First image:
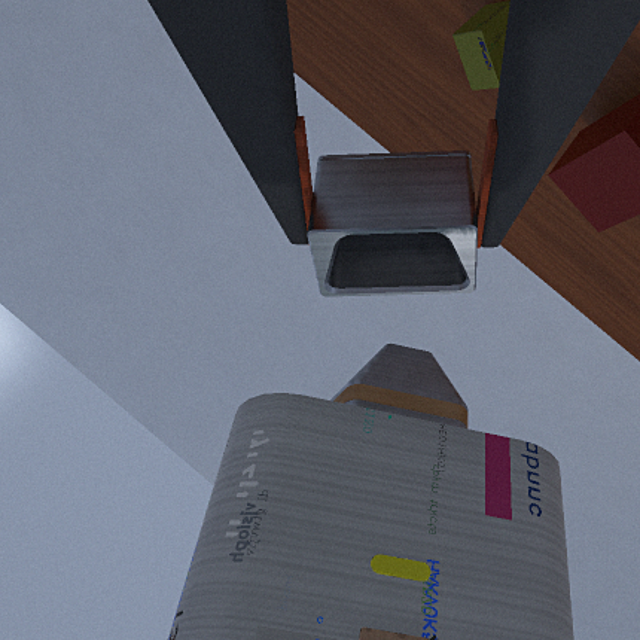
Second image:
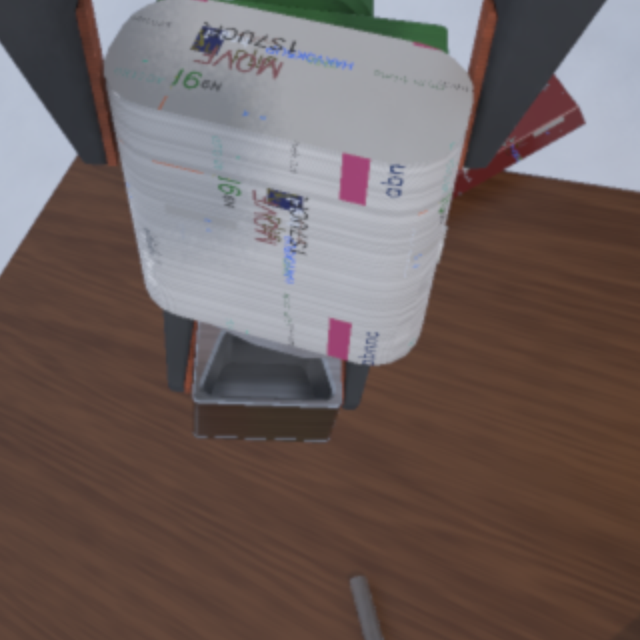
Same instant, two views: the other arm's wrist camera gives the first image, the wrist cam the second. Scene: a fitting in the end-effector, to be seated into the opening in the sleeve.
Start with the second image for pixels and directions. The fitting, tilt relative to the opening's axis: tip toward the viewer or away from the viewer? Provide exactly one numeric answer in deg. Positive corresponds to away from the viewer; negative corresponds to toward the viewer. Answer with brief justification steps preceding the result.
Tip at (284, 336)
50 mm back along its center line: (286, 199)
If it were straight, that would be at (306, 215)
The difference has a component of 12.6 px away from the viewer
At about 4.58 px/mm, that's 12.6 / 4.58 = 2.8 mm
Its tail end leans asin(2.8 / 50) = 3° that way, so its tip points toward the viewer
Answer: -3
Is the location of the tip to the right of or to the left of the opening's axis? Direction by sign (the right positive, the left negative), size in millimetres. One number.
2.7
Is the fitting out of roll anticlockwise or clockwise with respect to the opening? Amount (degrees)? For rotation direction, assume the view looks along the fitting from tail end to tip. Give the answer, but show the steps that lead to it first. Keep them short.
Across its tip, its midline runs from (256, 329) to (312, 344)
Matched to the opening, that would run from (255, 336) to (313, 337)
So it's rolled about 16° clockwise
Answer: Clockwise, 16°
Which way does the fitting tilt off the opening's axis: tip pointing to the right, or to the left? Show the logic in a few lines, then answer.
Tip at (284, 336)
50 mm back along its center line: (286, 199)
If it were straight, that would be at (306, 215)
The difference has a component of 22.7 px to the left
At about 5.5 px/mm, that's 22.7 / 5.5 = 4.1 mm
Its tail end leans asin(4.1 / 50) = 5° that way, so its tip points to the right
Answer: Right
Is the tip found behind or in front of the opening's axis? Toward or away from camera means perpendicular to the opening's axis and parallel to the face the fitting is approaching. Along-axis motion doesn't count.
In front
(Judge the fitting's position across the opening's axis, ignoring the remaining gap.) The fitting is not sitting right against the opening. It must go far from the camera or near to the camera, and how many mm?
Far from the camera, by 3.6 mm.
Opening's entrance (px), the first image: (394, 264)
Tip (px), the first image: (405, 358)
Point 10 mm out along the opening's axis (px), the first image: (394, 300)
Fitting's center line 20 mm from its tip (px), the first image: (396, 448)
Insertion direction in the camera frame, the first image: [0.00, -0.72, 0.69]
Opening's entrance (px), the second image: (268, 360)
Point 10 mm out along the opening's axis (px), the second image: (271, 343)
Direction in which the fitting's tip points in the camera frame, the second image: [-0.02, 0.65, 0.76]
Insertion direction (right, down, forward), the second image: [-0.10, 0.60, 0.80]
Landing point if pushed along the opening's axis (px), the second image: (277, 376)
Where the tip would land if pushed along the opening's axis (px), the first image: (406, 275)
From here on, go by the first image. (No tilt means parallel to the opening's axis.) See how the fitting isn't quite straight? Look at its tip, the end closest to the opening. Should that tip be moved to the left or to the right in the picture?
Left
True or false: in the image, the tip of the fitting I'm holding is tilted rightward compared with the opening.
True
